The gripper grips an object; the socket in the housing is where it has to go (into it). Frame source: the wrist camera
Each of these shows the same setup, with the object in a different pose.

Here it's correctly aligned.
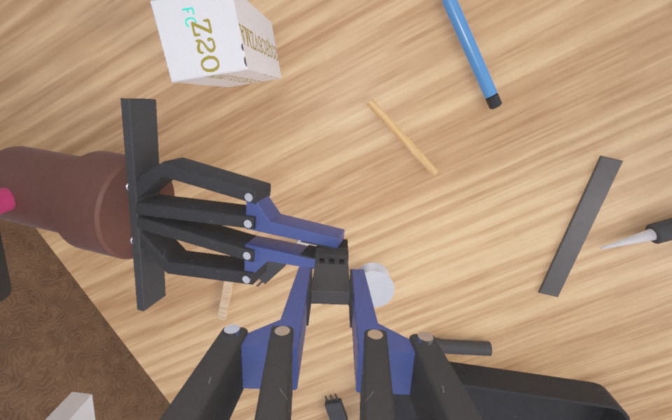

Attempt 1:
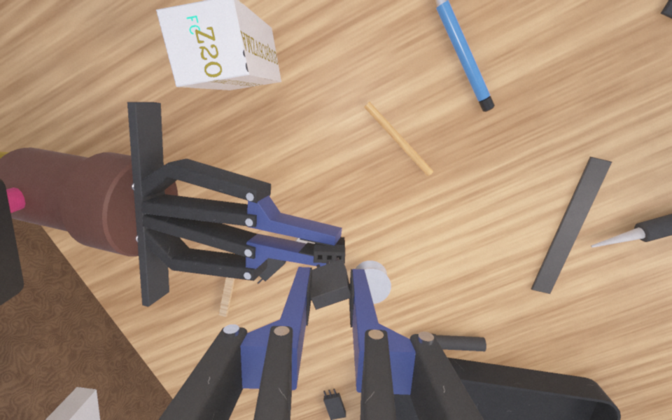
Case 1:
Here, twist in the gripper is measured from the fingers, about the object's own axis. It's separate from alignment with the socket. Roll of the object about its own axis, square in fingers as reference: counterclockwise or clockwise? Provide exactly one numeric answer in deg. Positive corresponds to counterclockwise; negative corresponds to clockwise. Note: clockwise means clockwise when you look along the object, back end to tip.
21

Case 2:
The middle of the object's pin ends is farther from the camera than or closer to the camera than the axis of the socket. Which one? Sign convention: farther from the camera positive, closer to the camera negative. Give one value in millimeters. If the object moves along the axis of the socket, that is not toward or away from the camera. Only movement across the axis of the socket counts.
-2

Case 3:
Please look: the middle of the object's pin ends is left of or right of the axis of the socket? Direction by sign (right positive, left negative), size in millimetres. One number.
-1
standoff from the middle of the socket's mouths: 10 mm
